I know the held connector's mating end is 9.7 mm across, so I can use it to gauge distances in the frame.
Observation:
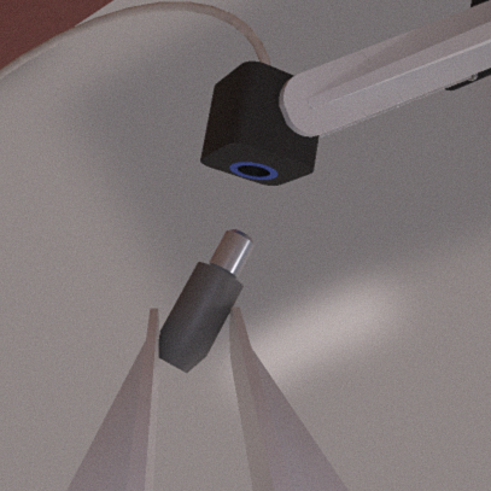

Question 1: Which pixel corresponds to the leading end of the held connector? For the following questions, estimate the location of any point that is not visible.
(242, 234)
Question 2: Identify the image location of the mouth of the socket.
(253, 171)
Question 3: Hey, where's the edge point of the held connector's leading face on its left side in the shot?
(232, 229)
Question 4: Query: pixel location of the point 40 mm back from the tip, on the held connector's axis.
(178, 352)
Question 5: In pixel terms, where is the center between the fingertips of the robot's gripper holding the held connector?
(194, 326)
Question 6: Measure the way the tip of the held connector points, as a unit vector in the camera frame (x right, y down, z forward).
[0.48, -0.86, 0.17]
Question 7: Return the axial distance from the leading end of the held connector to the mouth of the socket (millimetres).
19.9 mm
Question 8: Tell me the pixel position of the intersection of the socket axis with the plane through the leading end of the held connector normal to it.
(242, 233)
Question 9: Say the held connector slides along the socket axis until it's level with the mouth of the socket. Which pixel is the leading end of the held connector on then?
(252, 173)
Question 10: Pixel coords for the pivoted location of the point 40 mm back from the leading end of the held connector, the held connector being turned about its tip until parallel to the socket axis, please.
(219, 366)
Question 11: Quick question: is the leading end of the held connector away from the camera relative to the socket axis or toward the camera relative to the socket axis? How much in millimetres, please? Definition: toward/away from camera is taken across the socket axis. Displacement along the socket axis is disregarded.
Away, 1.8 mm
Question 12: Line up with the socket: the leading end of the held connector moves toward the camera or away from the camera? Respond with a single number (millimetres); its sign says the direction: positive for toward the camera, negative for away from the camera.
+1.8
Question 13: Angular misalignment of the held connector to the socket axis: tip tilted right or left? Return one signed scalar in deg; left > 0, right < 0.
-18
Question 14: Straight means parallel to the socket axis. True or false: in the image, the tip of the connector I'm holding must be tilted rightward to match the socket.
False
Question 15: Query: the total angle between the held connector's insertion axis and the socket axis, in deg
18 degrees
